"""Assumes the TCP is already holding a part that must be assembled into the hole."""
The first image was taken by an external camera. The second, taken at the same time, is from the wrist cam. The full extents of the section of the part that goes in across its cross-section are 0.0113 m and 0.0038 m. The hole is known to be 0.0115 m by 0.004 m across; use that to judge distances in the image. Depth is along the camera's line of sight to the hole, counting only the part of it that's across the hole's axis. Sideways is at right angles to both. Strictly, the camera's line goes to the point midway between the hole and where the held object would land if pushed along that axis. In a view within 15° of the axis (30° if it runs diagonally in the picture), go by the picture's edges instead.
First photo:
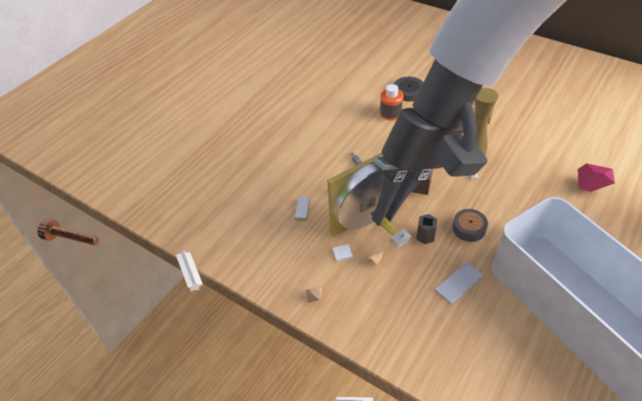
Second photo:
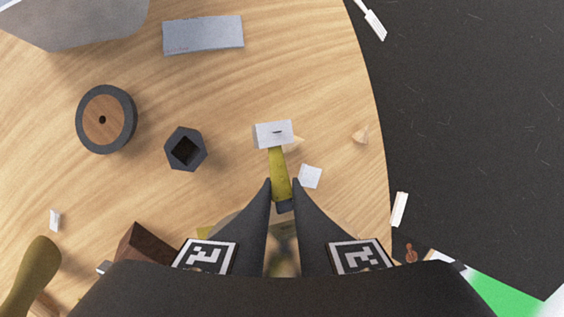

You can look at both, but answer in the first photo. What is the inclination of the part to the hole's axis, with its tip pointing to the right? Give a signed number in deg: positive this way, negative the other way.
-1
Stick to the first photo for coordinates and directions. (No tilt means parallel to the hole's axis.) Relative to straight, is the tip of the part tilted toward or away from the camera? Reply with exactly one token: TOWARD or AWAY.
TOWARD
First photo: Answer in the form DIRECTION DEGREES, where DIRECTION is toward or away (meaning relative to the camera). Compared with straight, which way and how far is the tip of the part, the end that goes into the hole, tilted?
toward 10
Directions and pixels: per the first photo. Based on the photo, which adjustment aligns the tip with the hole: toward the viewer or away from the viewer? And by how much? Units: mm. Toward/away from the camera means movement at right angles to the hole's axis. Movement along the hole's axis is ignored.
2.9 mm toward
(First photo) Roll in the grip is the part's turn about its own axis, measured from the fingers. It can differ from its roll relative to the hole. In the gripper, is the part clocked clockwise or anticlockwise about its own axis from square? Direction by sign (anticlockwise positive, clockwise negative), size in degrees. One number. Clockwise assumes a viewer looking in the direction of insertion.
23
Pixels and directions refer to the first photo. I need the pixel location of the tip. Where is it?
(373, 211)
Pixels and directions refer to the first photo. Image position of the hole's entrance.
(368, 205)
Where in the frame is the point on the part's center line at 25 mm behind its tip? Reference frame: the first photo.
(387, 225)
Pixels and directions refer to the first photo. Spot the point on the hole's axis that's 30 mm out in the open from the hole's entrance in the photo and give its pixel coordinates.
(383, 220)
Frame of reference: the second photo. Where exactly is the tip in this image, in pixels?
(285, 211)
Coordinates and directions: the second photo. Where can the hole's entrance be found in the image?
(288, 226)
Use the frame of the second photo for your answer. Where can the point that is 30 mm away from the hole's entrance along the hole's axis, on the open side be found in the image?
(288, 183)
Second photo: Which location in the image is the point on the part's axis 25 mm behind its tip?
(278, 173)
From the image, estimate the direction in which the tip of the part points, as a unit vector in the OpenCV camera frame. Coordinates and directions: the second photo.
[0.16, 0.98, 0.14]
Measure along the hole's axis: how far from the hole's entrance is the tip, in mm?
10.0 mm
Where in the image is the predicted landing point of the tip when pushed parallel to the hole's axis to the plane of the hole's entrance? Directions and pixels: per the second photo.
(285, 225)
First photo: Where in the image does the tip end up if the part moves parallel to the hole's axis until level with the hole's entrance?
(368, 206)
